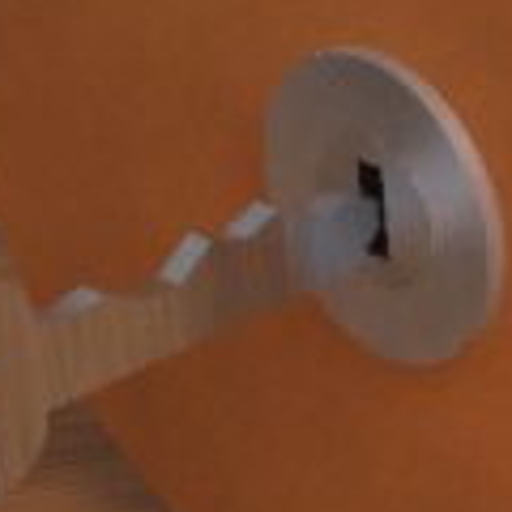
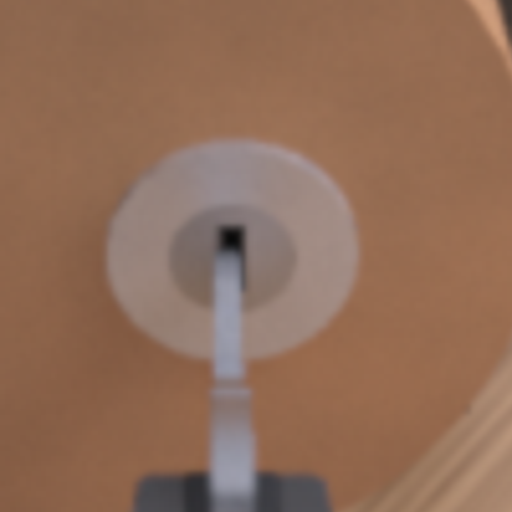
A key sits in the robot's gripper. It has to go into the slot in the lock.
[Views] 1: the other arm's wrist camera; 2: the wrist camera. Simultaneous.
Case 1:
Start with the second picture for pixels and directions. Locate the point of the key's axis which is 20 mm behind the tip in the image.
[228, 369]
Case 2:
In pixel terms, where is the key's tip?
[226, 260]
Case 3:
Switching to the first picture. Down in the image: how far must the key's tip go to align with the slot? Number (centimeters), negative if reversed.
0.0
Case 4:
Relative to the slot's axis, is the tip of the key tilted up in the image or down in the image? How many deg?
0°
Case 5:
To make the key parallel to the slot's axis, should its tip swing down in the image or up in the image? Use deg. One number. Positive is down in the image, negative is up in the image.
0
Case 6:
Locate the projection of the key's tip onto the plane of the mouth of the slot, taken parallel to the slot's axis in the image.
[368, 208]
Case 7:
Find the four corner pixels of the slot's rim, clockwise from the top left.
[357, 158], [382, 167], [390, 261], [365, 251]
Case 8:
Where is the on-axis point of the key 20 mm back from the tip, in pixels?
[158, 301]
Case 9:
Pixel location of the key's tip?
[367, 209]
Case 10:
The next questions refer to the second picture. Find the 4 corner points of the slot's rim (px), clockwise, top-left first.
[218, 226], [246, 226], [245, 292], [218, 292]
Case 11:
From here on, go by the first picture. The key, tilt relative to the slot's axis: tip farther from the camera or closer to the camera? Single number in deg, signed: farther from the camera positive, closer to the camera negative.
0
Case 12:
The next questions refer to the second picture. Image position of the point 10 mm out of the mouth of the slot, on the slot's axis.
[233, 311]
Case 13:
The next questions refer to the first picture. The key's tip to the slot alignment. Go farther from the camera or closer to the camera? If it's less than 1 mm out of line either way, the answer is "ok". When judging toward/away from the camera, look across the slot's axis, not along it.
ok
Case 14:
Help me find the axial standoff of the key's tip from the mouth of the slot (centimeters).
0.0
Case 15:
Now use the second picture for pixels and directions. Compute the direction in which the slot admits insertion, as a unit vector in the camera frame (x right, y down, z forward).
[0.00, -0.66, 0.75]
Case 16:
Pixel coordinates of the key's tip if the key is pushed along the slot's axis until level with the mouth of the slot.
[226, 259]
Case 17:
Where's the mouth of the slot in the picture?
[232, 259]
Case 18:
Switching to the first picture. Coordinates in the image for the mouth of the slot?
[373, 210]
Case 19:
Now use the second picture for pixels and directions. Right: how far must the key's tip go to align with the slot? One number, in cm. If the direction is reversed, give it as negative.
+0.1
